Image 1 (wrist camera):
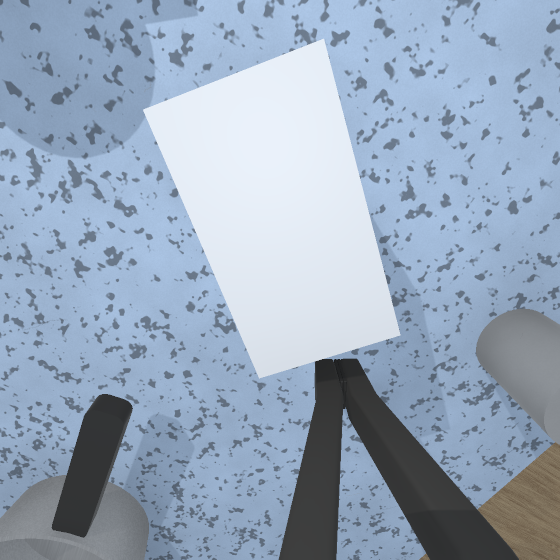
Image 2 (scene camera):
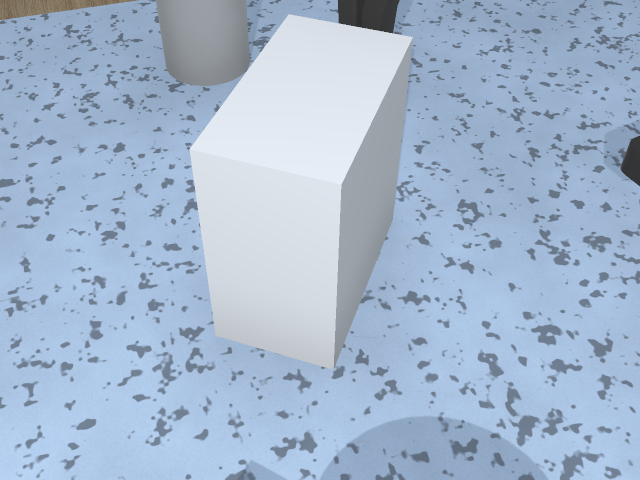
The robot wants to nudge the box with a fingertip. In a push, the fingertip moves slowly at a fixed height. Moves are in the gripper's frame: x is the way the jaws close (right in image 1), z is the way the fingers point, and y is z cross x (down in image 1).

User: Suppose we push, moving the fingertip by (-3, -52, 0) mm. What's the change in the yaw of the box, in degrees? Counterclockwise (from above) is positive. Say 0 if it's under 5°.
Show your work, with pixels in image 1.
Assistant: The push goes from (336, 372) to (332, 260).
In image 1, it goes mostly up.
The center of mass is at (282, 209). Projected to the push's height, it's at (283, 219).
The push's line passes right of the center of mass.
Pushing up, right of the center of mass, turns it counterclockwise.
Answer: 6

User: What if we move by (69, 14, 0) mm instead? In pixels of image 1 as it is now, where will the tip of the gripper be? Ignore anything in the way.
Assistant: (484, 393)

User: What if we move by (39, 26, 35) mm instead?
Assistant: (393, 373)

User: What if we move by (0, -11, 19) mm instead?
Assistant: (330, 329)

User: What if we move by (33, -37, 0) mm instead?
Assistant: (418, 293)
